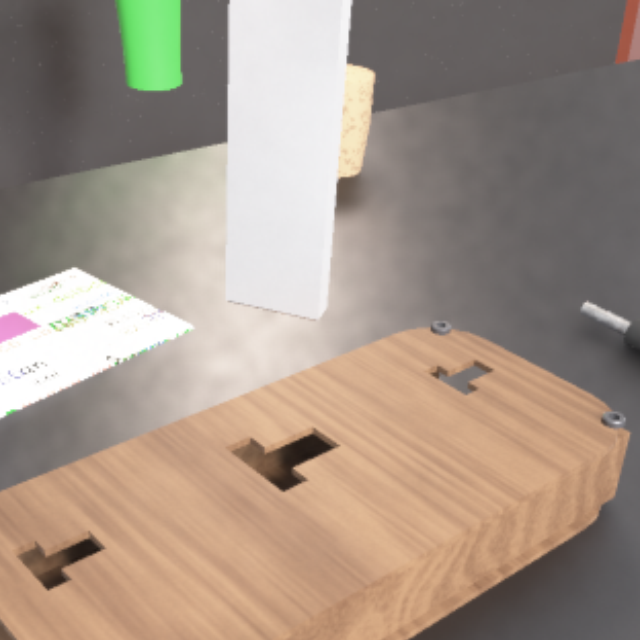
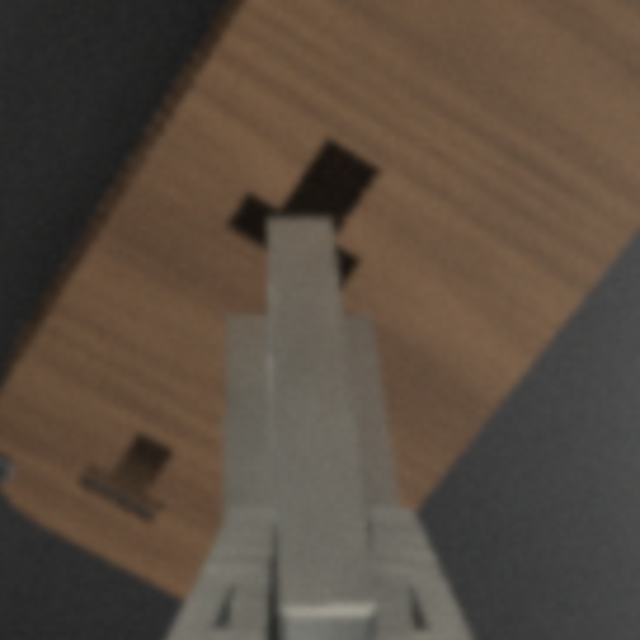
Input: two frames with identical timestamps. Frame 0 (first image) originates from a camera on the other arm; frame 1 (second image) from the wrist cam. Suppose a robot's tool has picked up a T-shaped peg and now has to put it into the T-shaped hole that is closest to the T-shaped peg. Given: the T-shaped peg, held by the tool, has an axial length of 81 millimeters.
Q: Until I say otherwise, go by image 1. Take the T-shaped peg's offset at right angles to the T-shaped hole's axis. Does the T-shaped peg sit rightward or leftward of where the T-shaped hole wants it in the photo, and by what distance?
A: Leftward, 0.8 mm
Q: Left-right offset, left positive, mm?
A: 0.8 mm
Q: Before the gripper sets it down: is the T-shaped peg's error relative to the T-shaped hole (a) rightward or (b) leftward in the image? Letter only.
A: b
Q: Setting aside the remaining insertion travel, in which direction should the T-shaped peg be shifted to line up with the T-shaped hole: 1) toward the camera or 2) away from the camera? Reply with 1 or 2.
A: 1
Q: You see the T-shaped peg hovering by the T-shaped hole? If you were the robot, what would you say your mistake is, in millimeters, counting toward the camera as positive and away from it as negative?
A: -3.8 mm
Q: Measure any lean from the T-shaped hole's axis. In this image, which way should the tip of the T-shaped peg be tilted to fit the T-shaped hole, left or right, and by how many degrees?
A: Right, 3 degrees
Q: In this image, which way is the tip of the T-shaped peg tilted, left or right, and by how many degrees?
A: Left, 3 degrees
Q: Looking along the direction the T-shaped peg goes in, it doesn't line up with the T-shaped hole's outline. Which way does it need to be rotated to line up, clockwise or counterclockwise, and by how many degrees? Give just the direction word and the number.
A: clockwise 32
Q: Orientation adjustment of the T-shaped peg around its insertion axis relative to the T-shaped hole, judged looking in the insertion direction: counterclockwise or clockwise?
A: clockwise
